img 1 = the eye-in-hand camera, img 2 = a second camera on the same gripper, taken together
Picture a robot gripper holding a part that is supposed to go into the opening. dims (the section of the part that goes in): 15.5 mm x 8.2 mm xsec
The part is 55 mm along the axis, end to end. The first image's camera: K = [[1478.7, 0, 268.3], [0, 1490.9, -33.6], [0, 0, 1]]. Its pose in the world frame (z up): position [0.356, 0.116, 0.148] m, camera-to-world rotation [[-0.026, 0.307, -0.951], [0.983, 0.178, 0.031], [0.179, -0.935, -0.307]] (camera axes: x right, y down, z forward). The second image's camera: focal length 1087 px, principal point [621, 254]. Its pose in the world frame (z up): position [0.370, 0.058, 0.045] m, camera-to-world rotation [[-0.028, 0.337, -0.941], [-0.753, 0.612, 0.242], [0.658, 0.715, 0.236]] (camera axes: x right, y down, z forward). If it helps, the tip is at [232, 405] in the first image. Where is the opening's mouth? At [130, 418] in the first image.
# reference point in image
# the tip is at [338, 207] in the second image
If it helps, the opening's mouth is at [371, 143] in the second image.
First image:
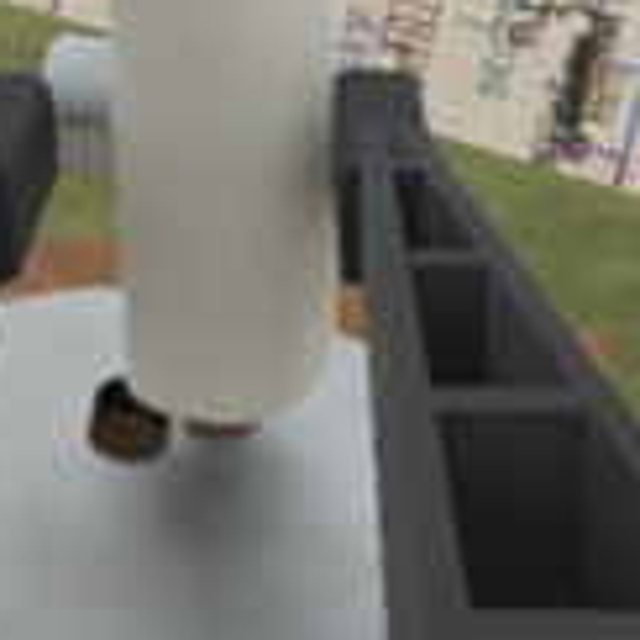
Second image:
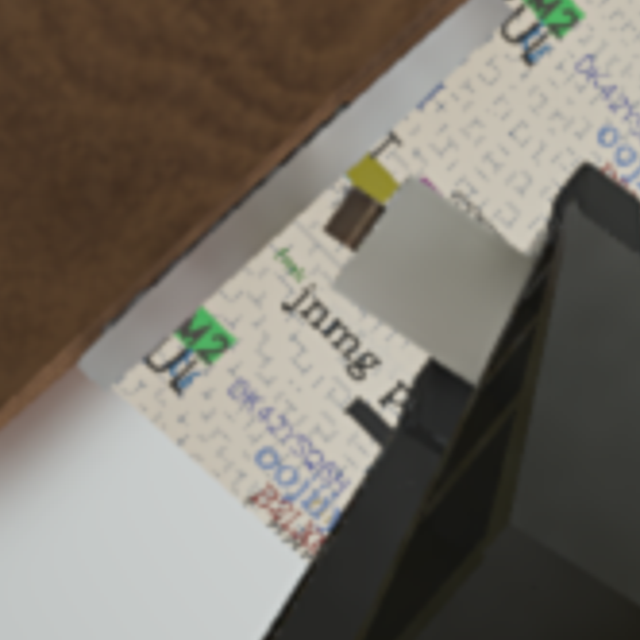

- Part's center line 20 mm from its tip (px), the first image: [228, 243]
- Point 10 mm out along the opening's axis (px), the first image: [144, 341]
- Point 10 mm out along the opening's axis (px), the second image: [418, 192]
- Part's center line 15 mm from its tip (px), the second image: [419, 263]
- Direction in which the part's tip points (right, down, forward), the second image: [-0.79, -0.57, -0.22]
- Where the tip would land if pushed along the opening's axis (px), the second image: [320, 189]
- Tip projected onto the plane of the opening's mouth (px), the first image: [227, 433]
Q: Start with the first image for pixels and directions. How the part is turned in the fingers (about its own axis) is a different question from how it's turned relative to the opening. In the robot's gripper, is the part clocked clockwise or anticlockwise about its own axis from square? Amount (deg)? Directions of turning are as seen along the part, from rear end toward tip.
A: 19.9 deg clockwise
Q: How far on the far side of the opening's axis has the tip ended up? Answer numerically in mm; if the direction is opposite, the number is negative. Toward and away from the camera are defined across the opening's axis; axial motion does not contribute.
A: 0.6
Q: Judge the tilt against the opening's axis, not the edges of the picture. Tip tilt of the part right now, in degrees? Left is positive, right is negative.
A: -11.4°
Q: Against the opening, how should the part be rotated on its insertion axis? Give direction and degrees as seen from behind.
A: Anticlockwise 19.9°
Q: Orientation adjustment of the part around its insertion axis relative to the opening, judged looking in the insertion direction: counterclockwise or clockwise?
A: counterclockwise
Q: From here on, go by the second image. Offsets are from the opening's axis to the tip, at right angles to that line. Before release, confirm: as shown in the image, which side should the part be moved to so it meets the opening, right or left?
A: Right
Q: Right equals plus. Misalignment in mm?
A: -10.2 mm
